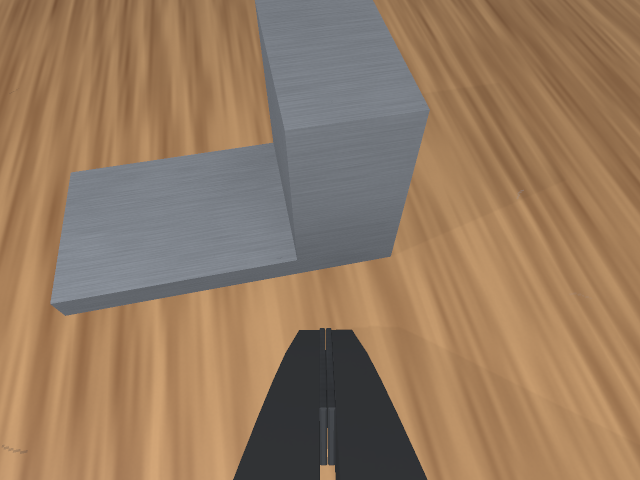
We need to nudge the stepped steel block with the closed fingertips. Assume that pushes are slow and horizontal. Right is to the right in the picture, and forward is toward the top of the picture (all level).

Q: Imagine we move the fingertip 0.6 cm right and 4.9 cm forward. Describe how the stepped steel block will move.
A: It slides, and turns counterclockwise by about 10° (seen from above).

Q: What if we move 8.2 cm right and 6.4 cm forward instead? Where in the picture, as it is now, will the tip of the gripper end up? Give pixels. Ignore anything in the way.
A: (538, 186)

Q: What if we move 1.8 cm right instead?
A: (386, 351)

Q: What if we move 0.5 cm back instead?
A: (325, 369)

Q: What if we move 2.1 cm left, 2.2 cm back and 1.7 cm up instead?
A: (236, 417)
